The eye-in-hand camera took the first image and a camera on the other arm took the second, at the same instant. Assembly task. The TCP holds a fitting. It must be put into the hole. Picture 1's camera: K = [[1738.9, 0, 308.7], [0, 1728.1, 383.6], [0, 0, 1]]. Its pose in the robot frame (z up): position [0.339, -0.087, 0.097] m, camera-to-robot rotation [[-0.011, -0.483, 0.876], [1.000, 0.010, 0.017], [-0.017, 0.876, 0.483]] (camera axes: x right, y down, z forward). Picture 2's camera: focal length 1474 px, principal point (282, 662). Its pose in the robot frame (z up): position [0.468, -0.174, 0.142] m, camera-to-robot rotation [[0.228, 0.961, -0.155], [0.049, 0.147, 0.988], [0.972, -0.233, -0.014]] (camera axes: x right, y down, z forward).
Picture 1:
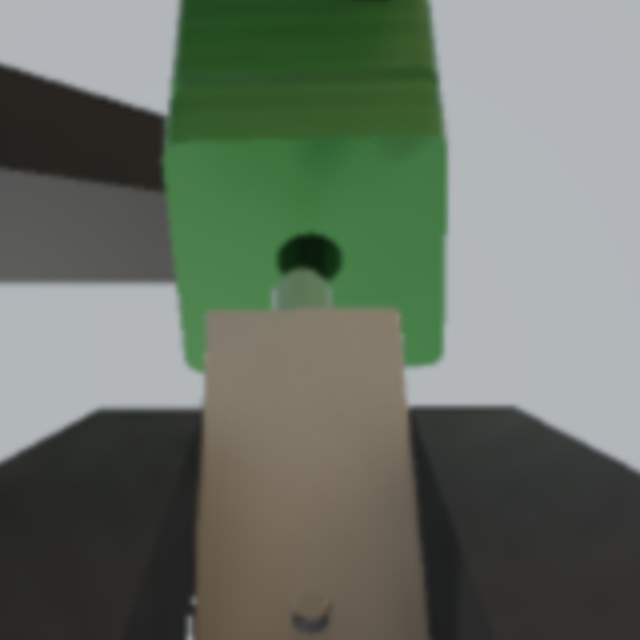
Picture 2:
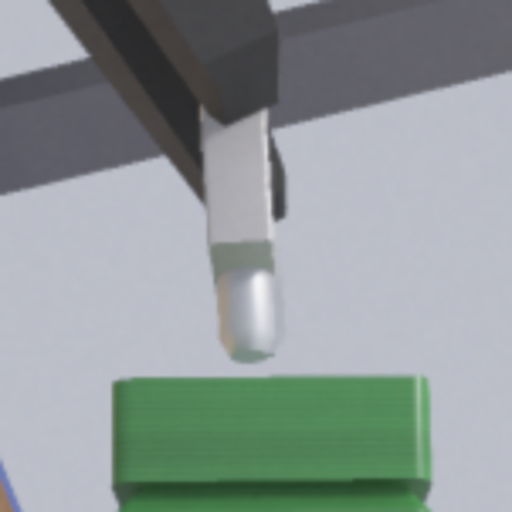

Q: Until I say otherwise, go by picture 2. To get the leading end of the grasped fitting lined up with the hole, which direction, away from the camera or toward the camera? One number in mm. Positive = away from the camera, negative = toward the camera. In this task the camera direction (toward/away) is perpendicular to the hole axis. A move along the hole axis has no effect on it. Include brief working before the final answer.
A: Picture 2: leading end at (249, 356), hole at (271, 422)
Picture 1: leading end at (301, 285), hole at (310, 260)
Let g be the gap along the axis, d the offset away from picture 2's camera, and s the offset to the right in picture 2
s ≈ -1.3 mm
In picture 2 it looks 4.2 mm out along the axis: 0.95 g - 0.31 d = 4.2
In picture 1 it looks -0.5 mm across the axis (right is positive): 1.0 d + 0.03 s = -0.5
Solving: g = 4.3 mm, d = -0.5 mm
=> 0.5
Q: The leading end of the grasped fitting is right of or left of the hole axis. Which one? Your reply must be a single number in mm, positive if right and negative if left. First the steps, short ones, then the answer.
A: Leading end at (249, 356), hole at (271, 422)
Gap along the axis ≈ 4.2 mm
Pushed straight in, it lands at (249, 420)
Its miss has a component of 21.2 px left
Scale that way ≈ 15.94 px/mm
Offset = 21.2 / 15.94 = 1.3 mm
=> -1.3
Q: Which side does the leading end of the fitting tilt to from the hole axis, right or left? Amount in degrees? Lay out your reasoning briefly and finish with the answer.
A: Leading end at (249, 356)
10 mm back along its center line: (240, 209)
If it were straight, that would be at (247, 208)
The difference has a component of 7.0 px left
At about 15.62 px/mm, that's 7.0 / 15.62 = 0.4 mm
Its back end leans asin(0.4 / 10) = 2° that way, so its leading end points right
=> Right, 2°
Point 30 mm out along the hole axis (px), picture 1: (314, 619)
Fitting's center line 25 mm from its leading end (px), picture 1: (308, 574)
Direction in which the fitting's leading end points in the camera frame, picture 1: [-0.02, -0.63, 0.78]
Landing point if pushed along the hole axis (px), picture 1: (301, 244)
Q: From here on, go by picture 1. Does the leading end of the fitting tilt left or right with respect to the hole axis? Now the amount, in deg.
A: Left, 1°
